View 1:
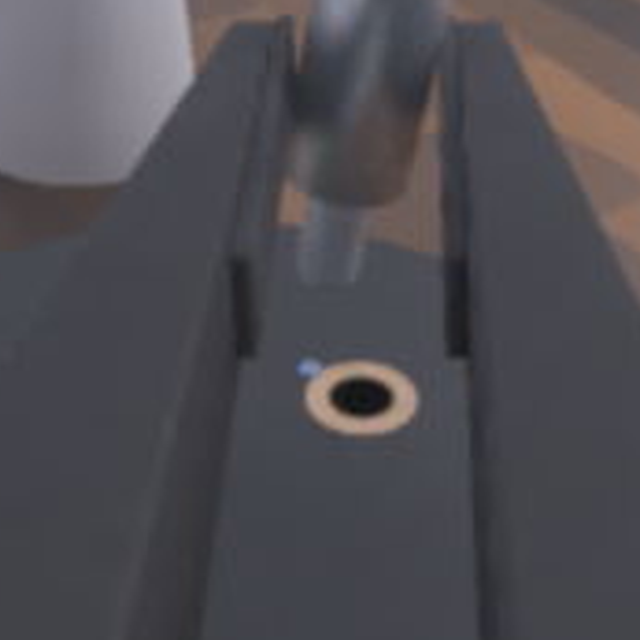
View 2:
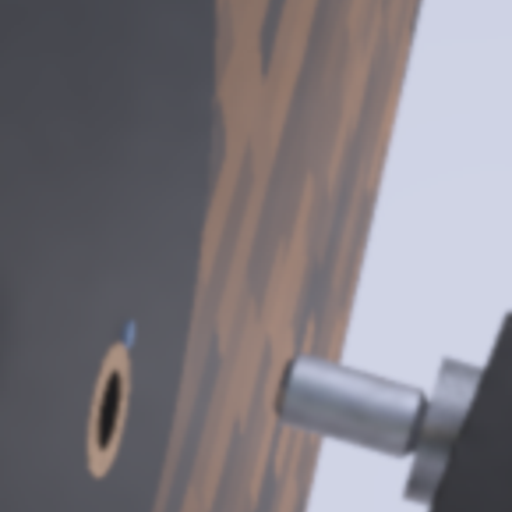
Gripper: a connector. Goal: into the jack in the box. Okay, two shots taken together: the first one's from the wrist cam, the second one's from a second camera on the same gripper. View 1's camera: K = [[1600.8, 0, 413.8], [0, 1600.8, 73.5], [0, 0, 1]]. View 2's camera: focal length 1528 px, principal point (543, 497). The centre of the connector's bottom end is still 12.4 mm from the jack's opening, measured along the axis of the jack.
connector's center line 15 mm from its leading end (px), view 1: (353, 132)
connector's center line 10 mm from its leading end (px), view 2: (409, 423)
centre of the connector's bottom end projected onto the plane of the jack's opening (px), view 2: (116, 355)
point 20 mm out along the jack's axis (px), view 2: (373, 456)
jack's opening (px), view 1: (361, 397)
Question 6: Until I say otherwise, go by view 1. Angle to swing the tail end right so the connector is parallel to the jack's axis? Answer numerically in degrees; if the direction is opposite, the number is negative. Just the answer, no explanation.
-7.1
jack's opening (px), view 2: (108, 410)
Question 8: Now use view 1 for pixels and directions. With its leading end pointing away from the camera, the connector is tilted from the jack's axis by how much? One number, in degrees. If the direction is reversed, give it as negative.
0.3
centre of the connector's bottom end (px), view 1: (324, 276)
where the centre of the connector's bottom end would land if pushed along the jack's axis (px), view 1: (319, 387)
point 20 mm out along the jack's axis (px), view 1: (373, 212)
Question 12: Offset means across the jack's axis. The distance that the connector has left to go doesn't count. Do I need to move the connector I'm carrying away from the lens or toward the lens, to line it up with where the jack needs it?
I need to move it toward the lens.
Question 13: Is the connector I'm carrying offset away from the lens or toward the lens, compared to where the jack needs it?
It's offset away from the lens.
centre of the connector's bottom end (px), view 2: (280, 385)
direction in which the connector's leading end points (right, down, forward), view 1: [-0.19, 0.87, 0.46]
